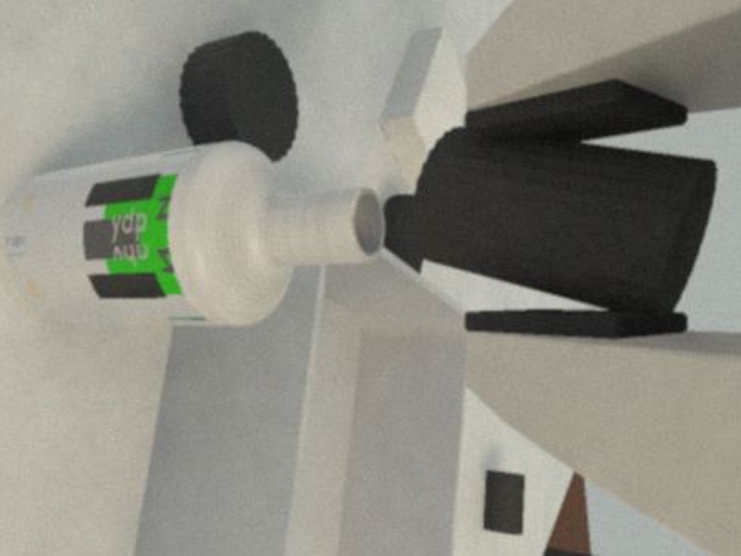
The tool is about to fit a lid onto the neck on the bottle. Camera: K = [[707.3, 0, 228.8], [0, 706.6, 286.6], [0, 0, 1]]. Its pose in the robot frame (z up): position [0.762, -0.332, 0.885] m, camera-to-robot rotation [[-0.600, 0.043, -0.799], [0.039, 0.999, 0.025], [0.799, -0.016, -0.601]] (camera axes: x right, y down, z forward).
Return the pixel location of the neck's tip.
(369, 224)

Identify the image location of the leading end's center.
(446, 195)

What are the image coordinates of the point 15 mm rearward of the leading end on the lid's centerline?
(557, 217)

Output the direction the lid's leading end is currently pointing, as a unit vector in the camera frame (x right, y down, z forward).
[-0.73, -0.27, 0.63]

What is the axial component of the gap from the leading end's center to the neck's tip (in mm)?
11

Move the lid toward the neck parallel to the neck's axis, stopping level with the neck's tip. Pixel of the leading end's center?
(371, 202)

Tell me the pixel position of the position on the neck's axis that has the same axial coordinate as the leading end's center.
(444, 218)

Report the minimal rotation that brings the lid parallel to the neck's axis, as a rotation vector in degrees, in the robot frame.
[16, -5, 0]

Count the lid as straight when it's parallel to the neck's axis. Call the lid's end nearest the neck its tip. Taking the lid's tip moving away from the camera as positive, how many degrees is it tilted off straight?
6.1°

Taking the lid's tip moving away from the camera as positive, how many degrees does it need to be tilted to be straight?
-6.1°

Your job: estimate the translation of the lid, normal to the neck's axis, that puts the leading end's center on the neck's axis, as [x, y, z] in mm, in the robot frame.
[1.0, 3.3, 0.0]

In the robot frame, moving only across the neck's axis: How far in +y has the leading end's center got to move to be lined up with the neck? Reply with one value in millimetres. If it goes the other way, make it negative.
3

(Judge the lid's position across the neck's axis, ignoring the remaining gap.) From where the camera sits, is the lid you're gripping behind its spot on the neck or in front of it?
Behind

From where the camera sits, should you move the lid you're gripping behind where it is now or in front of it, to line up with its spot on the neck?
In front

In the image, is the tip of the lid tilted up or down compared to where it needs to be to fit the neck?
up

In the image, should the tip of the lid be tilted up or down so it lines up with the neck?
down
